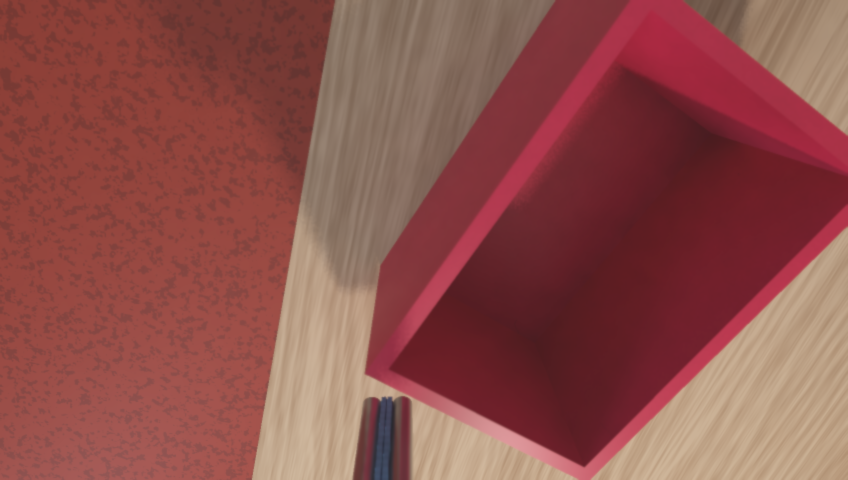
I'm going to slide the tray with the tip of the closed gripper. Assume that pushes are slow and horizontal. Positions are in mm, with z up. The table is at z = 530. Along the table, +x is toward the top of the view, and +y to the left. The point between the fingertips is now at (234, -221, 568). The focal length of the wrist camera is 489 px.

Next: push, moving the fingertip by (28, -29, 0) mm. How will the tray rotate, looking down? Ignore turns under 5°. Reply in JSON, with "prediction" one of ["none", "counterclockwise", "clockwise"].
{"prediction": "none"}

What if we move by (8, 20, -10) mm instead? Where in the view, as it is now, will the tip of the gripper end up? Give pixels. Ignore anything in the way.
(324, 381)

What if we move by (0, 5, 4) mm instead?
(370, 434)

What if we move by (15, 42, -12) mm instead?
(252, 357)

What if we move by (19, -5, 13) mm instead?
(404, 404)
